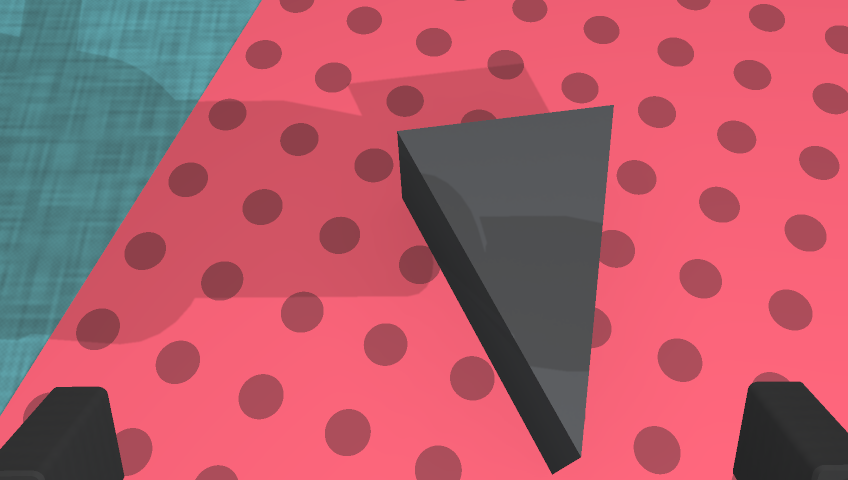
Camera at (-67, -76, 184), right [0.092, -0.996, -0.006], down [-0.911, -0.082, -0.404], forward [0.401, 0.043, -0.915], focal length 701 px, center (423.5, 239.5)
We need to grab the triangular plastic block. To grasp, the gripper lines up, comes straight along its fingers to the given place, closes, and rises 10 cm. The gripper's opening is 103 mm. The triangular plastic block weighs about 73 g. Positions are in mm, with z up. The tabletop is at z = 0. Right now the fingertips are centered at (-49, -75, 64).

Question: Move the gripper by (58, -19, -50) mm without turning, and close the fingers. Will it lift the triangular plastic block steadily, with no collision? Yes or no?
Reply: Yes

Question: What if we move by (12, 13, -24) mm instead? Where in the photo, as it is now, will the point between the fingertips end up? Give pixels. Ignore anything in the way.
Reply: (370, 384)

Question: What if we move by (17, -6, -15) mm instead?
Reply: (464, 355)

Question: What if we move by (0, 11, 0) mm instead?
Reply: (362, 425)

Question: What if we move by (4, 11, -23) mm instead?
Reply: (375, 423)
